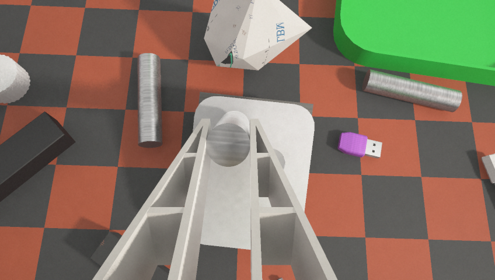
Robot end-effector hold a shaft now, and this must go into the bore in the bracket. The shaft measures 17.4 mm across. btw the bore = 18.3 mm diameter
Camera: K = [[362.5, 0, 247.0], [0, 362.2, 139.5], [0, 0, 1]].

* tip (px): [234, 125]
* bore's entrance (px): [270, 163]
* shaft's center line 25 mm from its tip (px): [232, 130]
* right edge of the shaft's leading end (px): [249, 125]
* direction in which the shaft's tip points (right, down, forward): [0.00, -0.15, 0.99]
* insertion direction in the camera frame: [0.01, -0.08, 1.00]
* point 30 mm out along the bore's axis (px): [273, 171]

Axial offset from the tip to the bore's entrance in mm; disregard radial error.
Unclear from nearly end-on: probably 0 to 20 mm. A look from the side would help.
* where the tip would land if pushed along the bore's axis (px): [235, 124]

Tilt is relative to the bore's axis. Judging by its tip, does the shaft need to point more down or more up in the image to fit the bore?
down

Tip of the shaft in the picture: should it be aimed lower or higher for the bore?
lower

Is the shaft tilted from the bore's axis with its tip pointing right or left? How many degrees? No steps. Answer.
1 degree left

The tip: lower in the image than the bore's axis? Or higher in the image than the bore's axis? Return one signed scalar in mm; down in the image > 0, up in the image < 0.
-23.6

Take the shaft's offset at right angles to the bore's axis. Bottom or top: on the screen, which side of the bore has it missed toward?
top
